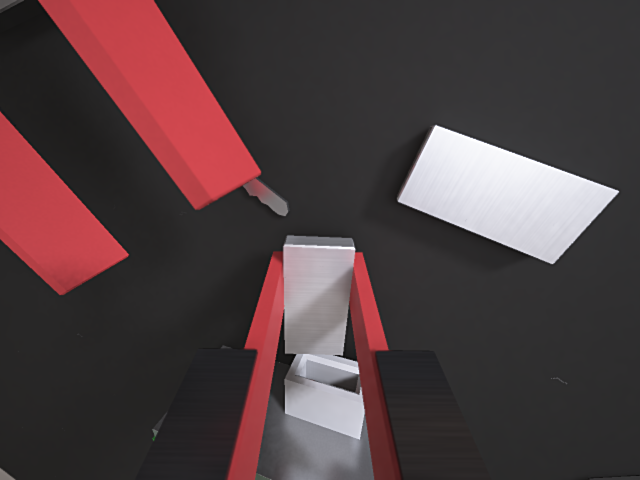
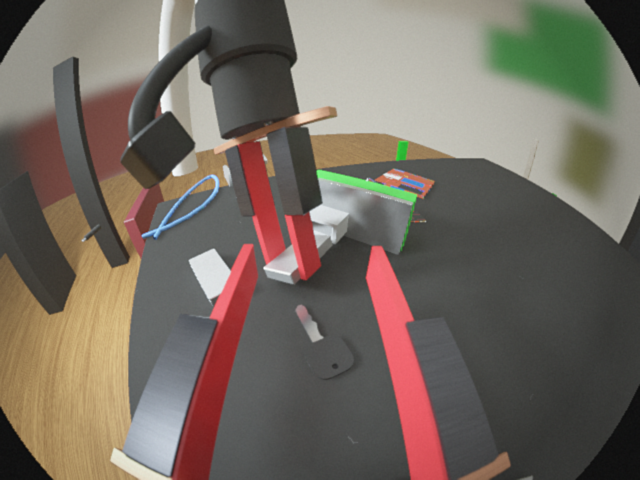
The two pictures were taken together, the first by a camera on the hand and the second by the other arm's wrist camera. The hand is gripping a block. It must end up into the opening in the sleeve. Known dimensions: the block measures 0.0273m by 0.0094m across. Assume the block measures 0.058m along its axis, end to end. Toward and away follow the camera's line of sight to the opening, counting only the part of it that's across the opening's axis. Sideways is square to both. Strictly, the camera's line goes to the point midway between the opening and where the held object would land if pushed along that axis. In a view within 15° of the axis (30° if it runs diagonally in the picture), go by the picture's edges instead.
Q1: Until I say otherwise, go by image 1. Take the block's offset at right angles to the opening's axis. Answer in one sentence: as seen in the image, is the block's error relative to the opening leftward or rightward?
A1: Its error is leftward.

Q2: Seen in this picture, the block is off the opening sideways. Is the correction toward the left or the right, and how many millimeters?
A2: Toward the right, 8 mm

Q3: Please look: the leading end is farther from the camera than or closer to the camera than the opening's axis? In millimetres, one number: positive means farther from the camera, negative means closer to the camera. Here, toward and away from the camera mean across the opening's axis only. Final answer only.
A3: 3

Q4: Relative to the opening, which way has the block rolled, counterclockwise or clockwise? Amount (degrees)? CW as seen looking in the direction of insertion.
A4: counterclockwise, 17 deg

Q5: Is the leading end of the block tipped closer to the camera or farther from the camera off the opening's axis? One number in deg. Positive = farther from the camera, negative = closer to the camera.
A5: 1

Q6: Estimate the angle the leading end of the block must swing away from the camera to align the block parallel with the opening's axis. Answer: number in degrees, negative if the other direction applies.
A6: -1
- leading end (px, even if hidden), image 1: (314, 347)
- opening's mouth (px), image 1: (329, 372)
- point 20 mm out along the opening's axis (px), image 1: (332, 341)
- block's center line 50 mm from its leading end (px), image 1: (318, 257)
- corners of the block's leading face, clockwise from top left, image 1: (288, 339), (340, 341), (341, 355), (286, 353)
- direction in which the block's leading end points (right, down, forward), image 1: [-0.05, 0.90, 0.43]
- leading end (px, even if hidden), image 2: (319, 238)
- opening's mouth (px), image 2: (317, 228)
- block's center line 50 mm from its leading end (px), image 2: (284, 270)
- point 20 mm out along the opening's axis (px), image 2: (306, 238)
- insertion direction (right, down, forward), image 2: [0.53, -0.48, 0.70]
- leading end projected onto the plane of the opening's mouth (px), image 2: (325, 232)
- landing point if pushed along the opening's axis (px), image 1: (313, 365)

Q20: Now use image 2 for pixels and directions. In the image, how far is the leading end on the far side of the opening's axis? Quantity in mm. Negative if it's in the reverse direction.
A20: -5

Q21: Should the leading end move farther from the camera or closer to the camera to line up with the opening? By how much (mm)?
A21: farther, 5 mm
